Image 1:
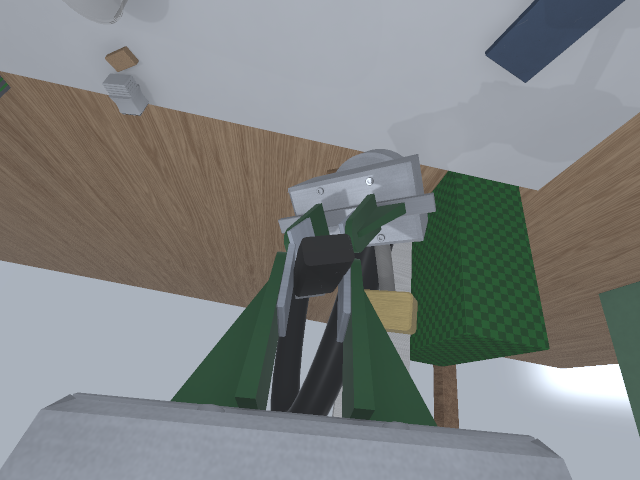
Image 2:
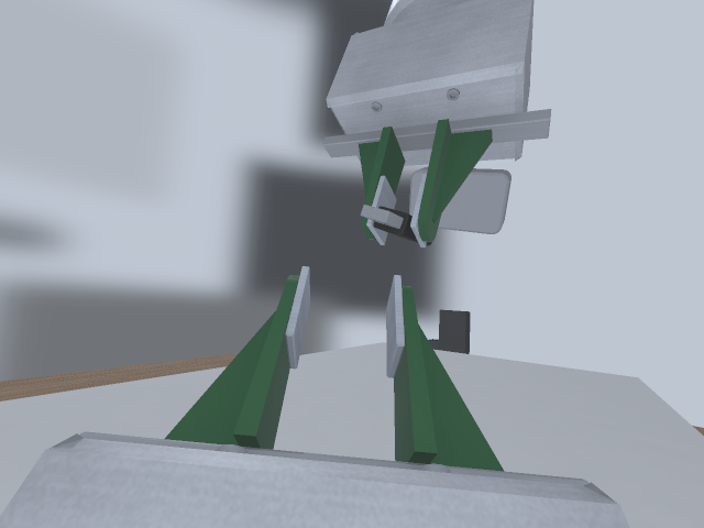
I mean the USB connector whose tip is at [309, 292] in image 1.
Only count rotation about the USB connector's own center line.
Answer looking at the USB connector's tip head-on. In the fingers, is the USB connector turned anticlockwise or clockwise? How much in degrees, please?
15 degrees clockwise
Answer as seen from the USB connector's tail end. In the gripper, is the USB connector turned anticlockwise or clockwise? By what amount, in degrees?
15 degrees anticlockwise
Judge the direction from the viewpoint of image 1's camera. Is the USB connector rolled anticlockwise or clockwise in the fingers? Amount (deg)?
15 degrees anticlockwise
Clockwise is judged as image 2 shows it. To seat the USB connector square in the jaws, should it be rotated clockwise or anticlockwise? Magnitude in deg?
15 degrees anticlockwise
